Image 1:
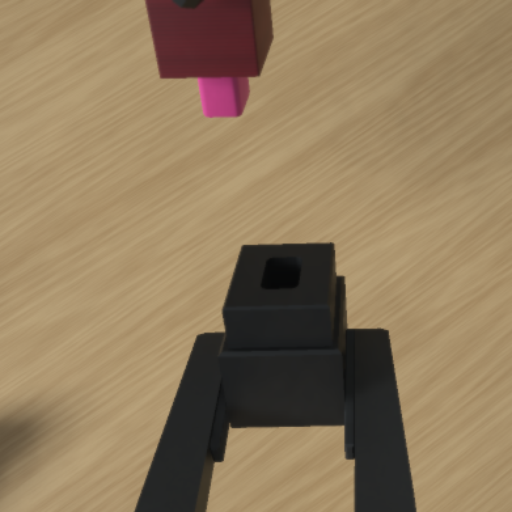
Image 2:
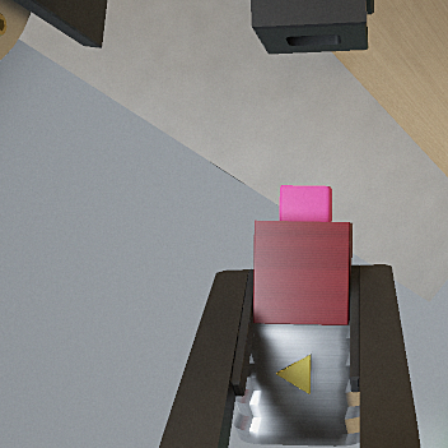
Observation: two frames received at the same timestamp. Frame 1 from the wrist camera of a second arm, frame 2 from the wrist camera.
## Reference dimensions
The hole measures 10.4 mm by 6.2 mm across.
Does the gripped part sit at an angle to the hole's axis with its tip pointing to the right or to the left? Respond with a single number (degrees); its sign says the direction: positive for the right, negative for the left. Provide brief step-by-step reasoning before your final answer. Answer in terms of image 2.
Tip at (306, 186)
30 mm back along its center line: (304, 345)
If it were straight, that would be at (313, 346)
The difference has a component of 9.3 px to the left
At about 5.31 px/mm, that's 9.3 / 5.31 = 1.8 mm
Its tail end leans asin(1.8 / 30) = 3° that way, so its tip points to the right
Answer: 3
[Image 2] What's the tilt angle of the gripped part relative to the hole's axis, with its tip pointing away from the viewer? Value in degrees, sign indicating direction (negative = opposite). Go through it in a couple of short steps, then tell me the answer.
Tip at (306, 186)
30 mm back along its center line: (304, 345)
If it were straight, that would be at (313, 346)
The difference has a component of 0.5 px away from the viewer
At about 0.84 px/mm, that's 0.5 / 0.84 = 0.6 mm
Its tail end leans asin(0.6 / 30) = 1° that way, so its tip points toward the viewer
Answer: -1
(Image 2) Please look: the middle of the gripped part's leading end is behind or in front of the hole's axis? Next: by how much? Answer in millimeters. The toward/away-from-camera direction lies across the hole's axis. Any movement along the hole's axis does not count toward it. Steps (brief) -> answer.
Image 2: tip at (306, 186), hole at (313, 40)
Image 1: tip at (227, 105), hole at (282, 272)
Let g be the gap along the axis, d the offset away from image 2's camera, and s the offset to the right in image 2
s ≈ -2.6 mm
In image 2 it looks 25.9 mm out along the axis: 0.96 g + 0.29 d = 25.9
In image 1 it looks -4.9 mm across the axis (right is positive): 0.97 d + 0.25 s = -4.9
Solving: g = 28.3 mm, d = -4.4 mm
Answer: in front, 4.4 mm
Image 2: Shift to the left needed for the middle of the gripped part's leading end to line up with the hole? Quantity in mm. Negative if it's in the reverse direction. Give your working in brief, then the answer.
Tip at (306, 186), hole at (313, 40)
Gap along the axis ≈ 28.4 mm
Pushed straight in, it lands at (300, 33)
Its miss has a component of 13.5 px to the left
Scale that way ≈ 5.29 px/mm
Offset = 13.5 / 5.29 = 2.6 mm
Answer: -2.6
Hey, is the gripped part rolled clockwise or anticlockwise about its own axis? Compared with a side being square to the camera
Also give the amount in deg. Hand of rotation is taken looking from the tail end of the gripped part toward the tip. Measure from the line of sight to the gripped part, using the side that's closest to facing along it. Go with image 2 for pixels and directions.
anticlockwise, 7 deg
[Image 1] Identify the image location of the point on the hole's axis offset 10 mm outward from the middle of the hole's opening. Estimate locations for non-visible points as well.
(276, 217)
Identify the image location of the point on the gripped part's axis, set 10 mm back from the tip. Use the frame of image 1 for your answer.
(217, 29)
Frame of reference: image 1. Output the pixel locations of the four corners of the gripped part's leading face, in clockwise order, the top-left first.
(215, 94), (250, 93), (241, 117), (203, 117)
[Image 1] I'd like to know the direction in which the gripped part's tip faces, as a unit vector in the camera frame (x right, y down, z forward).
[0.02, 0.79, 0.61]
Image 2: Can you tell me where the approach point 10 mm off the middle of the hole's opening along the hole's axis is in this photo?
(316, 92)
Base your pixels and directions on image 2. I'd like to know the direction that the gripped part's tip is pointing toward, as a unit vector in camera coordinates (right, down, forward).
[0.02, -1.00, -0.05]
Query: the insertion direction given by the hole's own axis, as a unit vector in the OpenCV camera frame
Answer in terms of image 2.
[-0.04, -1.00, -0.03]
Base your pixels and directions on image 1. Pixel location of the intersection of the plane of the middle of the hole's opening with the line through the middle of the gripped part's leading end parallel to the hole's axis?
(252, 279)
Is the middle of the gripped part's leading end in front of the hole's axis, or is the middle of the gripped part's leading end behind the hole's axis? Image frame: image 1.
in front
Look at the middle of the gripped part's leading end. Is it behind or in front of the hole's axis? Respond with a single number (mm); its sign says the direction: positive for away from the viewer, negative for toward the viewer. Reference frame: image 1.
-1.2
